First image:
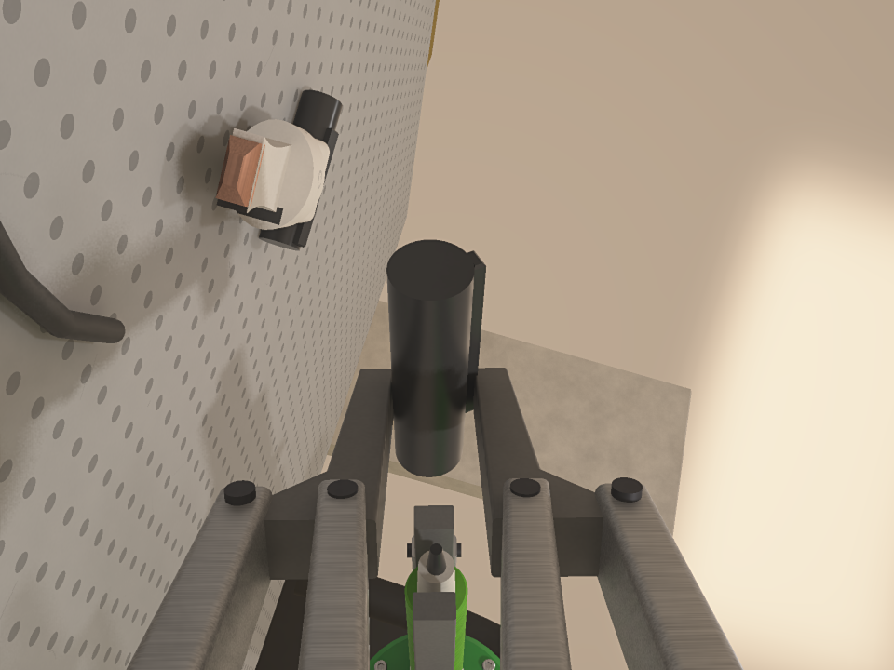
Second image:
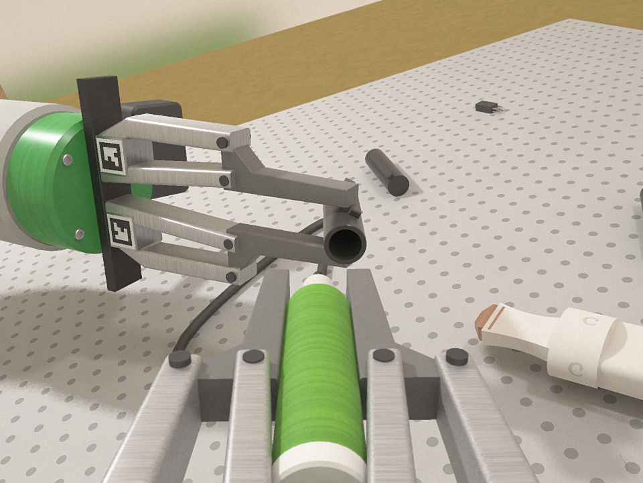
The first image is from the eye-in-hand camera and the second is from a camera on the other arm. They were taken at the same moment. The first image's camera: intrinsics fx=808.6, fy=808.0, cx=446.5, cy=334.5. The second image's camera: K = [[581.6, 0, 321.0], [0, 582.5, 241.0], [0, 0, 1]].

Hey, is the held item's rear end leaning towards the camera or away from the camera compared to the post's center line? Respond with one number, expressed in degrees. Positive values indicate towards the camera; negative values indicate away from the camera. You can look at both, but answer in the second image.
1
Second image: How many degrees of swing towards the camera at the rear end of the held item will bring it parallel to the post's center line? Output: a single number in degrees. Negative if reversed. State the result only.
-1
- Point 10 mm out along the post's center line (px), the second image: [318, 262]
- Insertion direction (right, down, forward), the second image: [0.01, 0.35, -0.94]
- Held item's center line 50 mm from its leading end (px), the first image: [430, 291]
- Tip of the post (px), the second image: [318, 275]
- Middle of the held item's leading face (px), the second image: [345, 244]
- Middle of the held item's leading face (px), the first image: [429, 448]
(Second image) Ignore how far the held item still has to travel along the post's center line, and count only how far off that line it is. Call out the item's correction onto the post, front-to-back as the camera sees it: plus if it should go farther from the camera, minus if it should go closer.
-2.2 mm
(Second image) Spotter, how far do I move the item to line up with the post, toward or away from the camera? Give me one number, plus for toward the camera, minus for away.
+2.2 mm
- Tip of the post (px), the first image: [436, 549]
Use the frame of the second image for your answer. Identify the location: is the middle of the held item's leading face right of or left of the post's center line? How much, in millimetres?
Right, 9.5 mm
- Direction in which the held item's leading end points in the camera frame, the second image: [0.00, 0.36, -0.93]
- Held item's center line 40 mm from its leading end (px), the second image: [341, 209]
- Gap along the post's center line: 29.6 mm
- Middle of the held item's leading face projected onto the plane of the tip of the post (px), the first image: [429, 513]
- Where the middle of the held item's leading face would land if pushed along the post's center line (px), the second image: [349, 280]
